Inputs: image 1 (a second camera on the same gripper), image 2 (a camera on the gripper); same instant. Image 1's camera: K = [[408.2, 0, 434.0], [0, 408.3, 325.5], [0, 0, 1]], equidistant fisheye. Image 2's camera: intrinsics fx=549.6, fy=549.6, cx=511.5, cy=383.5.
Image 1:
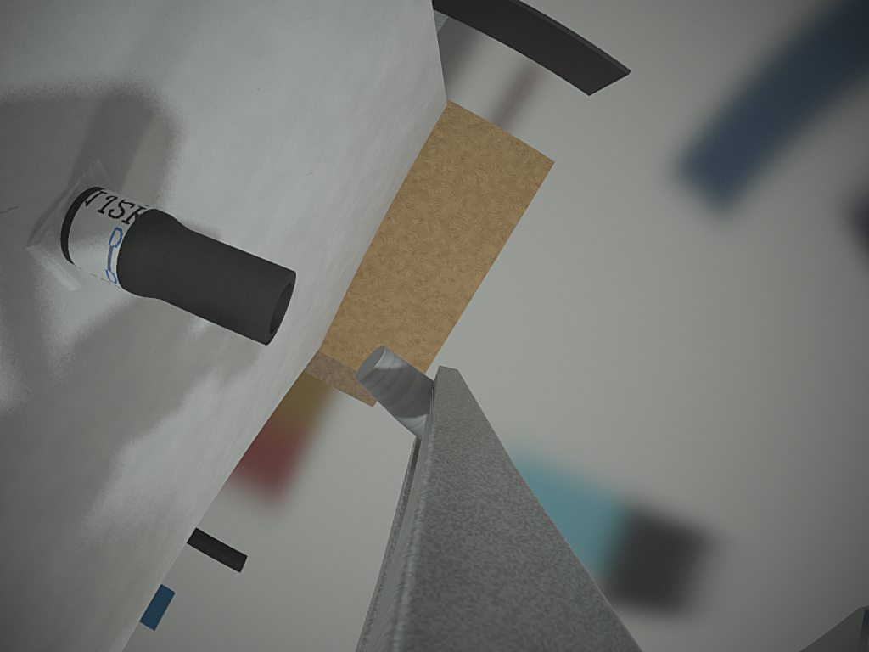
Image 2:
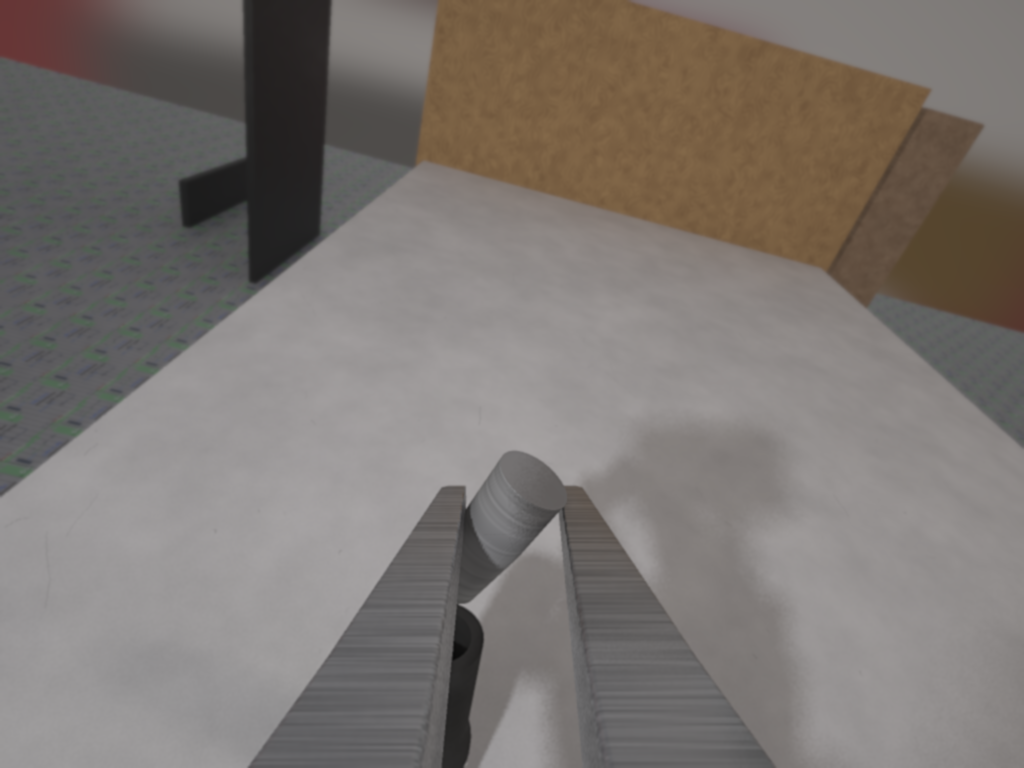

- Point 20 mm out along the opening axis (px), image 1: [347, 334]

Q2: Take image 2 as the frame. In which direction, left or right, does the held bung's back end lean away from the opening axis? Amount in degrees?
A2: 22° right
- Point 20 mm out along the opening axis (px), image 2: [450, 580]

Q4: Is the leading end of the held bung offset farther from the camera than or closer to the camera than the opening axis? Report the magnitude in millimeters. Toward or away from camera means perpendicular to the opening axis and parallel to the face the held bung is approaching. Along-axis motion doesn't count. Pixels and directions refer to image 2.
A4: 7.6 mm closer

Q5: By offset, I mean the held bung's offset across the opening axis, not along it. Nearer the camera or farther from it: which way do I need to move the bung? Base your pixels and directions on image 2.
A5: Farther from it.
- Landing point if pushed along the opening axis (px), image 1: [270, 323]
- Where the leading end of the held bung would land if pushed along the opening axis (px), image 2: [442, 662]
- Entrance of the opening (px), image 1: [280, 308]
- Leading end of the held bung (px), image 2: [454, 581]
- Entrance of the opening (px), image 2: [442, 635]
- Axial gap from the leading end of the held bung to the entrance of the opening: 28.2 mm
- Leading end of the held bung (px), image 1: [369, 362]
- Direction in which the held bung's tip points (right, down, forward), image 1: [-0.69, -0.65, -0.32]
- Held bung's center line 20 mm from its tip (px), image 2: [499, 523]

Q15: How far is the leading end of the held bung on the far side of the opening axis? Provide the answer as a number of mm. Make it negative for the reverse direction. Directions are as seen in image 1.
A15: -6.0

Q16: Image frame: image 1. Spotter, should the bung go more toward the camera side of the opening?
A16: No
